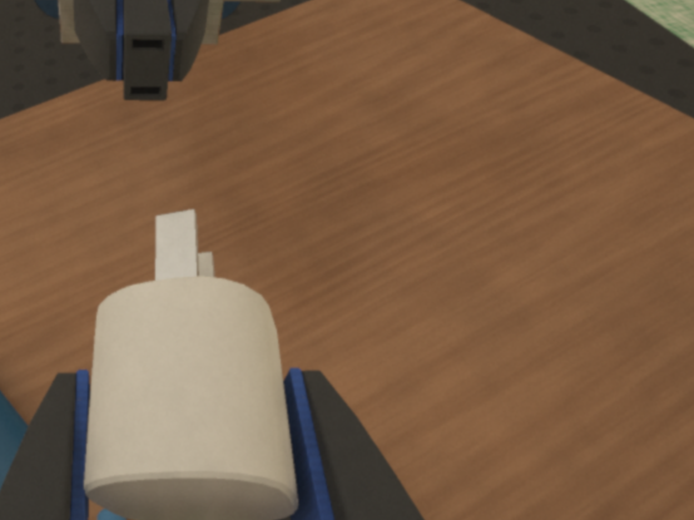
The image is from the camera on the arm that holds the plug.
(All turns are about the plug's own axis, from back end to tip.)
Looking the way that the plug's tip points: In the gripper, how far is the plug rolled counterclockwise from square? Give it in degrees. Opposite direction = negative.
20
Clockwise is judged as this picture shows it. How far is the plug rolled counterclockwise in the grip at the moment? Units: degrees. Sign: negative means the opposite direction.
20
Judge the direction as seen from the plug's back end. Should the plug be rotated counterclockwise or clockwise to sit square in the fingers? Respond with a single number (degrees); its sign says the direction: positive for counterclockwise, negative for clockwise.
-20
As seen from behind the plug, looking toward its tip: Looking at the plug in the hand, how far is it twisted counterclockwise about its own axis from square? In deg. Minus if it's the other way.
20
